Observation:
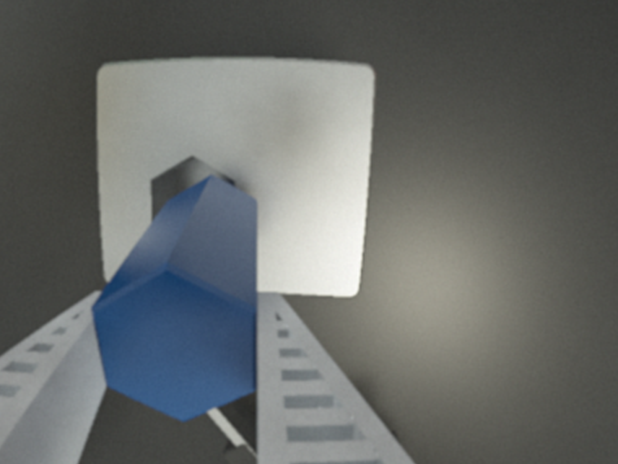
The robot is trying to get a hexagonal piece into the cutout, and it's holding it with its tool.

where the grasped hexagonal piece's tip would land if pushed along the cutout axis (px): (217, 219)
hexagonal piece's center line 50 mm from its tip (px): (196, 279)
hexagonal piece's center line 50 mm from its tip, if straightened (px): (181, 264)

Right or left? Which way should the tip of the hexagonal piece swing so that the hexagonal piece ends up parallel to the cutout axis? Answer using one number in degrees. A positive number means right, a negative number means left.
4

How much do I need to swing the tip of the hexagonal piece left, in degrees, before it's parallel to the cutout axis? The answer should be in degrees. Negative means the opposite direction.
-4
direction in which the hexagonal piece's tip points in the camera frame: [0.00, -0.43, 0.91]

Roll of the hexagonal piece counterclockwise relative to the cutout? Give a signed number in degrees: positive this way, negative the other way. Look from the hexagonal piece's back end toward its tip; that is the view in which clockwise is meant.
1

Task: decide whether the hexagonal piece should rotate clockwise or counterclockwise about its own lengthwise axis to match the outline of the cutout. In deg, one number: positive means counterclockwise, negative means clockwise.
-1

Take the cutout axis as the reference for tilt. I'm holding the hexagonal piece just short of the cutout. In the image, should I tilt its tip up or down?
Down

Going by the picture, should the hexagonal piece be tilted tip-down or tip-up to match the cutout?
tip-down
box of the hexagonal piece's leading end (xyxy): [171, 179, 254, 265]
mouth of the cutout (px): (192, 204)

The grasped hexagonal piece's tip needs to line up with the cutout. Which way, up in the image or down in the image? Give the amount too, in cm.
up, 0.56 cm

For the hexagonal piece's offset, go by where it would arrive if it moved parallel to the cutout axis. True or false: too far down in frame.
True
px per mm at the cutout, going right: 2.6

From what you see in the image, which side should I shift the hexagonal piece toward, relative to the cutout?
The left

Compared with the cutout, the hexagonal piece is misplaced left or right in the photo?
Right
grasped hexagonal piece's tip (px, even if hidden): (213, 223)
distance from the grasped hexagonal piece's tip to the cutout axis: 1.10 cm
